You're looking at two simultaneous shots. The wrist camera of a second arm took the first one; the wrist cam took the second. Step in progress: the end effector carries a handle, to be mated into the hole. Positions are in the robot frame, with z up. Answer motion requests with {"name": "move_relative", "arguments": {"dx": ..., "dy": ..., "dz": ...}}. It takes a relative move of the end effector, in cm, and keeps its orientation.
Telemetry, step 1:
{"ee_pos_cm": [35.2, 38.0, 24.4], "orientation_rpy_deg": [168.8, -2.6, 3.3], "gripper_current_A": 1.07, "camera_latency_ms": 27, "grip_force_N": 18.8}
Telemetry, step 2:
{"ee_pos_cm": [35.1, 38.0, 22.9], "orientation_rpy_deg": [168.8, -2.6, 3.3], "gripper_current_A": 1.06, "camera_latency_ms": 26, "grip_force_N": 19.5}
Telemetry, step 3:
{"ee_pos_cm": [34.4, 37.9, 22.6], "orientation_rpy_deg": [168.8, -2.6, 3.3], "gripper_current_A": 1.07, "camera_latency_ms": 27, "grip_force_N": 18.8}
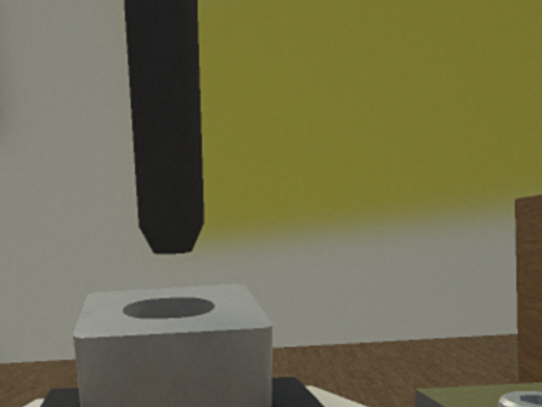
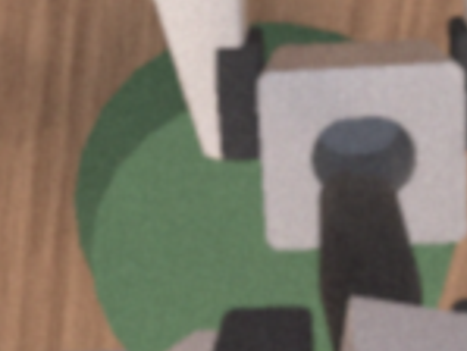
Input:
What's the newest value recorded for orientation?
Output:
[168.8, -2.6, 3.3]
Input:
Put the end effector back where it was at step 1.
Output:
{"name": "move_relative", "arguments": {"dx": 0.8, "dy": 0.1, "dz": 1.8}}
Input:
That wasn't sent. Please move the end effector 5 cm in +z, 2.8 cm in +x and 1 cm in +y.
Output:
{"name": "move_relative", "arguments": {"dx": 2.8, "dy": 1.0, "dz": 5.0}}
